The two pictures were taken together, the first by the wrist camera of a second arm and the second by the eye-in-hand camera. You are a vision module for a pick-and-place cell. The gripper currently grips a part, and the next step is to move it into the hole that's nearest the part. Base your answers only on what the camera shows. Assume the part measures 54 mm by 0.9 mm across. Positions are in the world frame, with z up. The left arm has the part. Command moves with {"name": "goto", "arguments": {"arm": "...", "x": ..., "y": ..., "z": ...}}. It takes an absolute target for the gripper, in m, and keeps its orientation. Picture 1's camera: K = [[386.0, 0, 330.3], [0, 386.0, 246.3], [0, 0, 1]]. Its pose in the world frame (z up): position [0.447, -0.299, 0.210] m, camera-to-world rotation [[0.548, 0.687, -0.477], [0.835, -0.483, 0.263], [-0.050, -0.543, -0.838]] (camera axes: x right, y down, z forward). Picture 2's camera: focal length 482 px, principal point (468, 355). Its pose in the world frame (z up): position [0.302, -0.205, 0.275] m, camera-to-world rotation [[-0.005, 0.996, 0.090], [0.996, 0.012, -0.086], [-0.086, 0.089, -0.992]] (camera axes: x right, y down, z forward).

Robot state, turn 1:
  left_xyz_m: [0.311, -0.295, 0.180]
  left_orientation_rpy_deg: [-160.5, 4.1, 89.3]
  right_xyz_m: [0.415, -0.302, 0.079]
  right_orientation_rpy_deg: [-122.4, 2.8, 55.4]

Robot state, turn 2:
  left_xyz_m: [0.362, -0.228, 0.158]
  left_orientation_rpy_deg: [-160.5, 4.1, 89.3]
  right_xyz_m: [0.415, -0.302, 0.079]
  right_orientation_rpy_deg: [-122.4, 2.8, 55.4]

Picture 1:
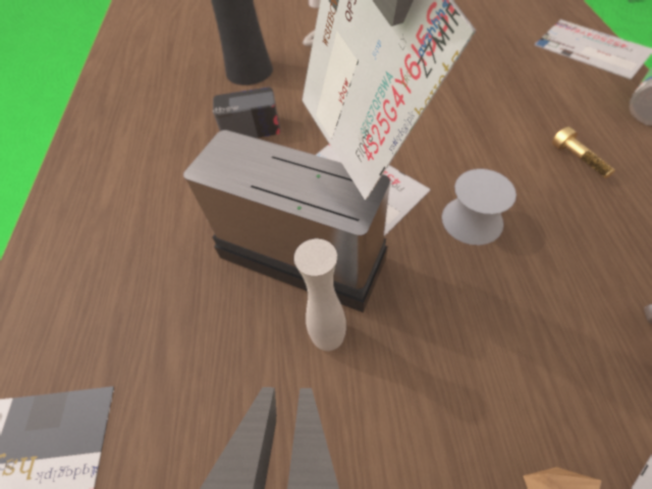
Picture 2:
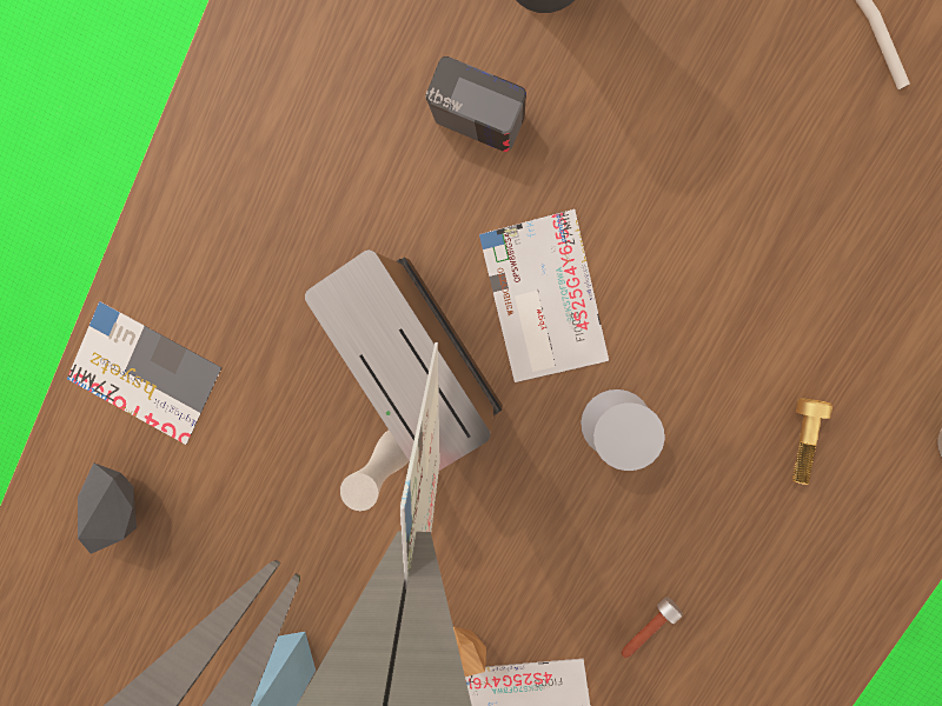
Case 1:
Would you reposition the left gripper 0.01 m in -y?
{"name": "goto", "arguments": {"arm": "left", "x": 0.362, "y": -0.238, "z": 0.158}}
